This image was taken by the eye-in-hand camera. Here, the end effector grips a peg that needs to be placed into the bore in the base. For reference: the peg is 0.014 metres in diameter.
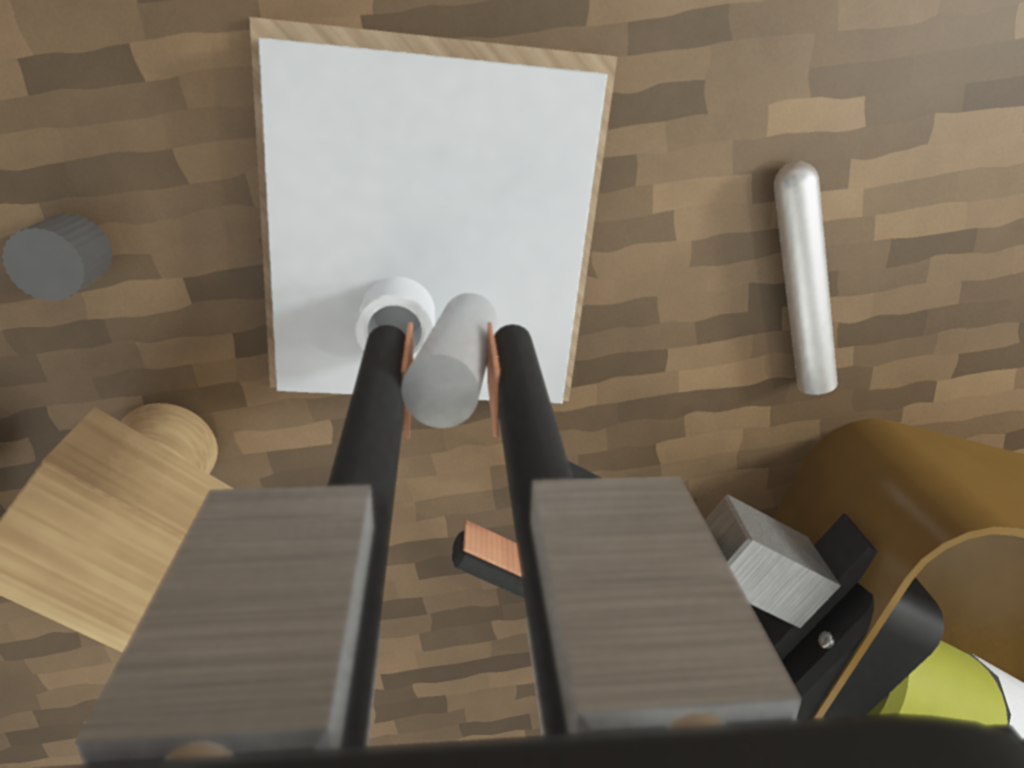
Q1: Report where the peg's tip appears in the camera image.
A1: [469, 319]

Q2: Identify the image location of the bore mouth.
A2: [394, 332]

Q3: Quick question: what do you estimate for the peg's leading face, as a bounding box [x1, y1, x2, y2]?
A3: [442, 292, 497, 346]

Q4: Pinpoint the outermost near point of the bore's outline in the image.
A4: [395, 306]

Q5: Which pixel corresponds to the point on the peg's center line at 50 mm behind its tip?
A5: [443, 383]

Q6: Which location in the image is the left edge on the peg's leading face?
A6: [442, 317]

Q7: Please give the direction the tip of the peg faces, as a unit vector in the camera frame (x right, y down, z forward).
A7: [0.03, -0.31, 0.95]

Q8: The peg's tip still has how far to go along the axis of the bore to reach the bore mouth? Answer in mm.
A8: 7.6 mm

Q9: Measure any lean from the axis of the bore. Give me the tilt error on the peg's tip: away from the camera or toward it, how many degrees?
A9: Away from the camera, 6°

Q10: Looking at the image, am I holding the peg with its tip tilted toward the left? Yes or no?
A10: No

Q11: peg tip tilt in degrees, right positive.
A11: 8

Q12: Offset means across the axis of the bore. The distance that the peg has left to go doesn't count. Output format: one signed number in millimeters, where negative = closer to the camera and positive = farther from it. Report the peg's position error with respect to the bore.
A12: -7.5

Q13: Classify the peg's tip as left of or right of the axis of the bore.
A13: Right

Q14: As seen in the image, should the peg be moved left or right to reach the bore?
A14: Left
